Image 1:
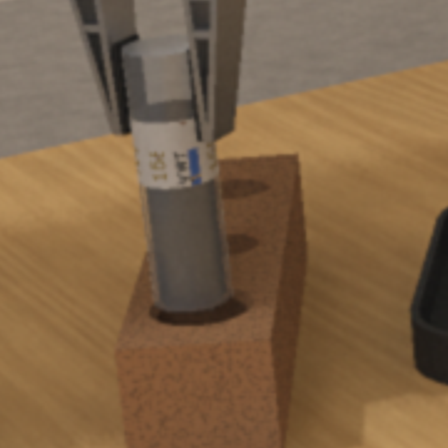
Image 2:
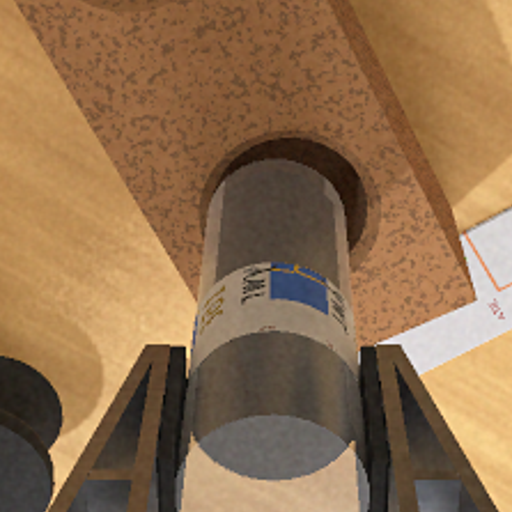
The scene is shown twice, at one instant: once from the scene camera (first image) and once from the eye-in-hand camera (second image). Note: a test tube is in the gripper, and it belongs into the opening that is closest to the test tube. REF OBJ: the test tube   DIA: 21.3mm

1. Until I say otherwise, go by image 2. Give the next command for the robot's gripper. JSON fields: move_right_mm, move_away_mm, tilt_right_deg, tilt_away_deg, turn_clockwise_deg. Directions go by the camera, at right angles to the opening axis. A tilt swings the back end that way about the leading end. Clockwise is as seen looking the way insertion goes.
{"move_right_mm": 2.2, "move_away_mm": -0.1, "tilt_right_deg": 0, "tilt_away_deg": 0, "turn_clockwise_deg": 0}
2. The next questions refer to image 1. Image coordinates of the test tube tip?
[193, 300]
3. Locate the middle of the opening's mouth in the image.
[201, 306]
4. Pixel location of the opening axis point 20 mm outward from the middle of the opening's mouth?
[193, 236]
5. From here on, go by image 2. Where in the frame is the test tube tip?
[276, 220]
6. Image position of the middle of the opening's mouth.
[290, 215]
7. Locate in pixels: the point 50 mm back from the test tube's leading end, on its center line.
[273, 394]
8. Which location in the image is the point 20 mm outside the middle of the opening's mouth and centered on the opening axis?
[291, 274]
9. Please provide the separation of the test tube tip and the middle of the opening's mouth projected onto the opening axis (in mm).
1.6 mm
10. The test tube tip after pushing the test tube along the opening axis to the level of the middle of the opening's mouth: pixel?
[276, 215]
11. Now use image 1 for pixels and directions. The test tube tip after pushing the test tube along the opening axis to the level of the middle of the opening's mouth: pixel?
[194, 305]
